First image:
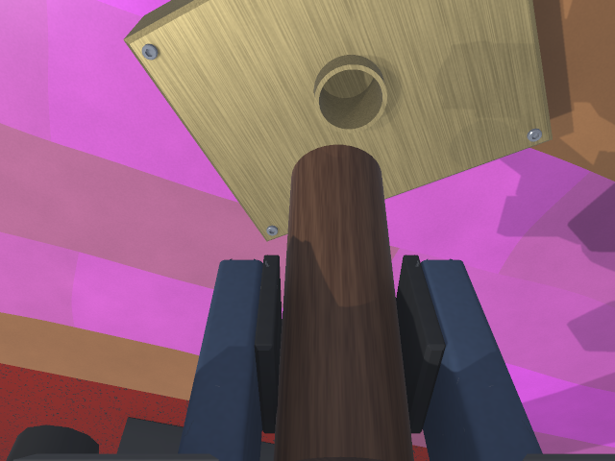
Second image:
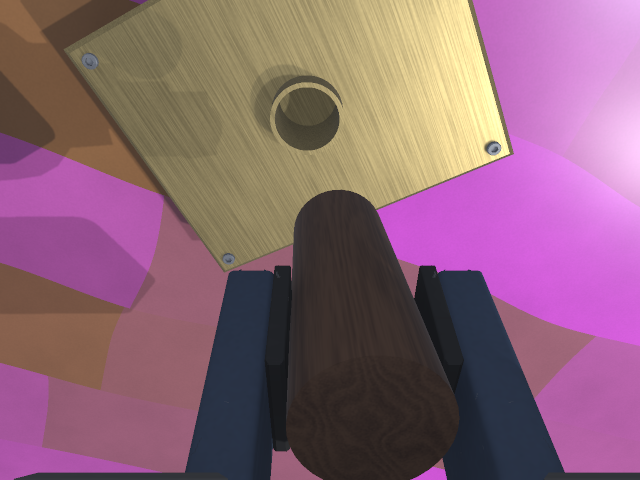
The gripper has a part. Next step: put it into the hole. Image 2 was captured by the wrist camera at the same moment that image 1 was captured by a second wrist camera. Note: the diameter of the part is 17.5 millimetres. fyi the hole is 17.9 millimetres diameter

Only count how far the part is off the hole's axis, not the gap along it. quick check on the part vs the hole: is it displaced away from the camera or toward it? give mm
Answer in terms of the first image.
toward the camera, 7.4 mm

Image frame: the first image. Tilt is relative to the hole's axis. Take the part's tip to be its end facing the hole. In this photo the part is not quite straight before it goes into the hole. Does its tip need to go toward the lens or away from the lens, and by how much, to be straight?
Away from the lens, 9.1°

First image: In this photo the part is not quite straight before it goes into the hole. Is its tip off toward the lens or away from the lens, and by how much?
Toward the lens, 9.1°

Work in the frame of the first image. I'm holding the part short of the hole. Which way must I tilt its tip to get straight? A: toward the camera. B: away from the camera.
B

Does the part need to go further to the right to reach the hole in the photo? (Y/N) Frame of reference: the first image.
Y

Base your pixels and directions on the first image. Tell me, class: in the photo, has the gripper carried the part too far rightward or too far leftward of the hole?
It has carried it too far leftward.

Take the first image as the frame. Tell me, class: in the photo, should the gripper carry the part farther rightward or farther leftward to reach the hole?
It should carry it farther rightward.

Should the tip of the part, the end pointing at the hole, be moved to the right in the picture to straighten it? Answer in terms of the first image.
No

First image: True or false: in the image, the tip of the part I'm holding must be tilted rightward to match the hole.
False

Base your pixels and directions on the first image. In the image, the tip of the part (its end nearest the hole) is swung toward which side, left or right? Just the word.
right
